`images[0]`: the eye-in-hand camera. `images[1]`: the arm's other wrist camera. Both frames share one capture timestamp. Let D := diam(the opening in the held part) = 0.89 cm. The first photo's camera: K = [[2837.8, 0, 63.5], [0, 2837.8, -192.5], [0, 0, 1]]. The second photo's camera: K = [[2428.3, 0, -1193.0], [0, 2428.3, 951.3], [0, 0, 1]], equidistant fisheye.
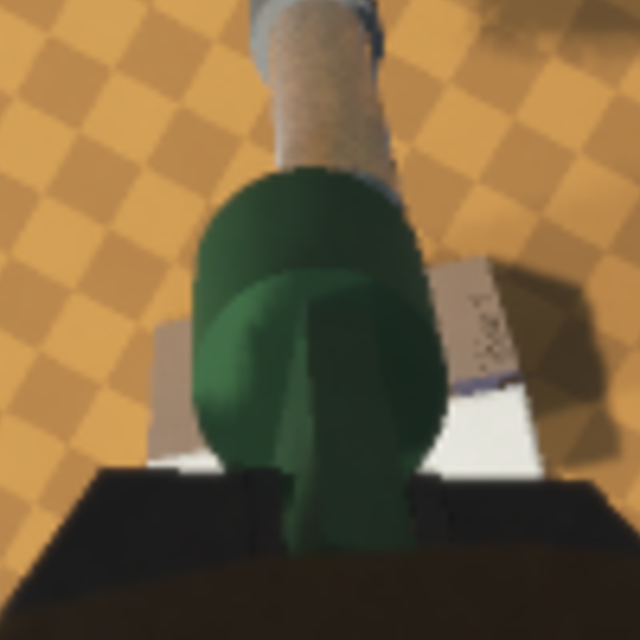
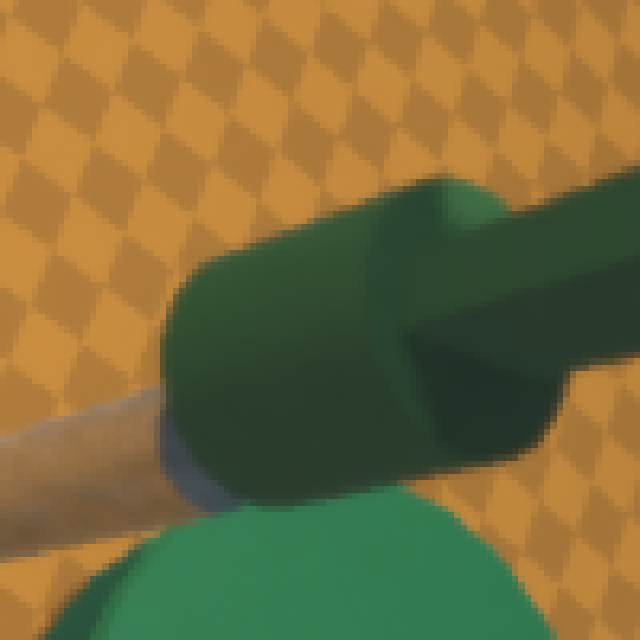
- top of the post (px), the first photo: (345, 229)
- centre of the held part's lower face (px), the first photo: (309, 276)
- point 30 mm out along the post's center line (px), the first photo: (371, 402)
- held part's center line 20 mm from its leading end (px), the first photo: (321, 396)
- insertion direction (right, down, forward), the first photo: [0.05, -0.17, 0.98]
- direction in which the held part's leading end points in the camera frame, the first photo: [0.05, -0.18, 0.98]
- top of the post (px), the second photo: (211, 444)
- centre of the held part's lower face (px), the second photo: (259, 381)
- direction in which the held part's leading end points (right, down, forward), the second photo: [-0.05, -0.03, 1.00]
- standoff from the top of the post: 6 mm
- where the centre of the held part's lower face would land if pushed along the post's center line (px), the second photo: (195, 399)
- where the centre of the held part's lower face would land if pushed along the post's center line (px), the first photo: (305, 243)
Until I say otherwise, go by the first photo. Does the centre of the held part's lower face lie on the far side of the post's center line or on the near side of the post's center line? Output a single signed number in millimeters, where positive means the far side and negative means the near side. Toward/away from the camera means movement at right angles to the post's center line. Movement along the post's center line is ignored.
1
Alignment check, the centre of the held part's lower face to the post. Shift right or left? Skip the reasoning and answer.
right
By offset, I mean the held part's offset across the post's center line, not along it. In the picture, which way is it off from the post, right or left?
left
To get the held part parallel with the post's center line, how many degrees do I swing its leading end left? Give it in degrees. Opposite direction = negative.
0
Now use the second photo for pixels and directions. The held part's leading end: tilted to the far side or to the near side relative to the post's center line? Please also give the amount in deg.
0 degrees
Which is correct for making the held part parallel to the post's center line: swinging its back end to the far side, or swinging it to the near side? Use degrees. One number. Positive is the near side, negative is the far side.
0
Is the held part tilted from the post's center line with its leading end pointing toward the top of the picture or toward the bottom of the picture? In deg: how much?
0 degrees
